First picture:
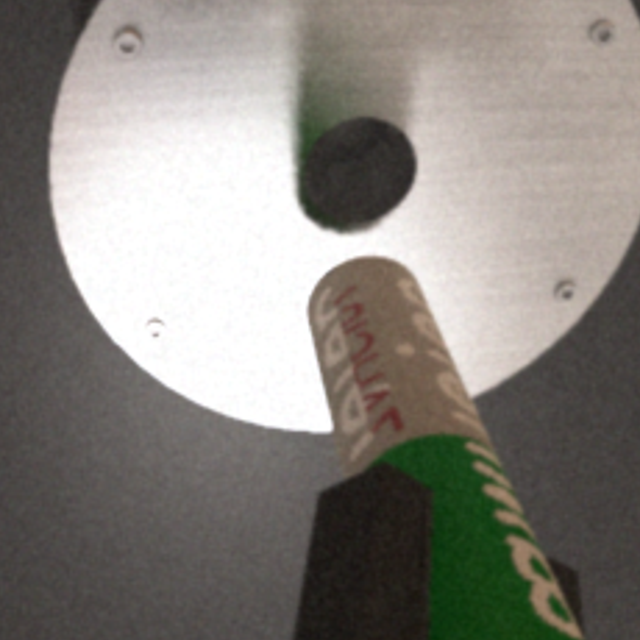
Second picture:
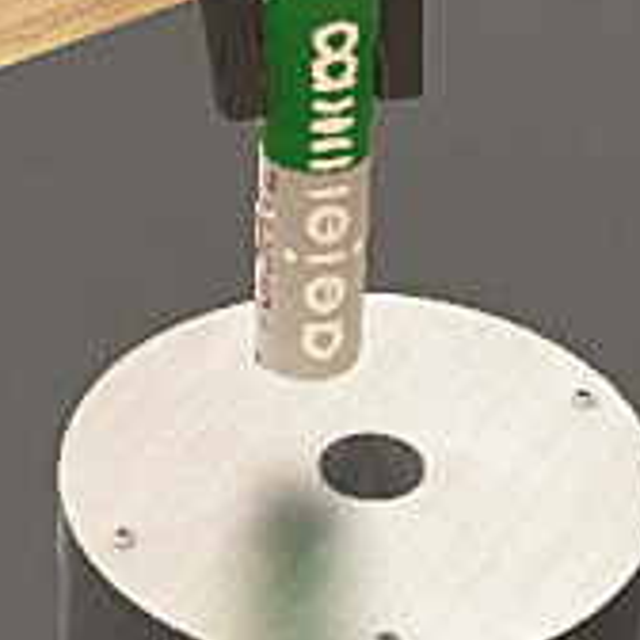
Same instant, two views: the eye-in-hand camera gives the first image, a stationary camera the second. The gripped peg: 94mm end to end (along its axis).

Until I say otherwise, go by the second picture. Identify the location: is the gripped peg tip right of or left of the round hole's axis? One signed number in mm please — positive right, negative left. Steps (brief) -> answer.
Tip at (307, 348), round hole at (372, 466)
Gap along the axis ≈ 19.7 mm
Pushed straight in, it lands at (303, 431)
Its miss has a component of 69.9 px left
Scale that way ≈ 5.22 px/mm
Offset = 69.9 / 5.22 = 13.4 mm
Answer: -13.4
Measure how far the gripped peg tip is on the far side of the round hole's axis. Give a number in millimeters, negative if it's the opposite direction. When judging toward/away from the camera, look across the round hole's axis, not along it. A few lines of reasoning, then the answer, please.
The second picture: tip at (307, 348), round hole at (372, 466)
The first picture: tip at (364, 307), round hole at (361, 171)
Let g be the gap along the axis, d the offset away from the second picture's camera, and s the offset to the right in the second picture
s ≈ -13.4 mm
In the second picture it looks 21.3 mm out along the axis: 0.78 g + 0.62 d + 0.01 s = 21.3
In the first picture it looks -8.2 mm across the axis (right is positive): -0.99 d - 0.11 s = -8.2
Solving: g = 19.7 mm, d = 9.8 mm
Answer: 9.8
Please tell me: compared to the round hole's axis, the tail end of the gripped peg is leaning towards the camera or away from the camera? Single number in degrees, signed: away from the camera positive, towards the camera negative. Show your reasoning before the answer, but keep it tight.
If it were straight, the gripped peg would be seen about 54° from end-on
It's seen about 54° from end-on
Its tail end leans 54 - 54 = 0°
Answer: 0
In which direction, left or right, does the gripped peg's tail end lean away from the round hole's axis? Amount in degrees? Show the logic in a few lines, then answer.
Tip at (307, 348)
50 mm back along its center line: (316, 126)
If it were straight, that would be at (316, 126)
The difference has a component of 0.0 px right
At about 5.49 px/mm, that's 0.0 / 5.49 = 0.0 mm
Its tail end leans asin(0.0 / 50) = 0° that way
Answer: 0 deg
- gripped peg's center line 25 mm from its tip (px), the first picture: (394, 396)
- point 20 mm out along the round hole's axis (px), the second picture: (376, 381)
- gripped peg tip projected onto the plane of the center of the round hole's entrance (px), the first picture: (346, 252)
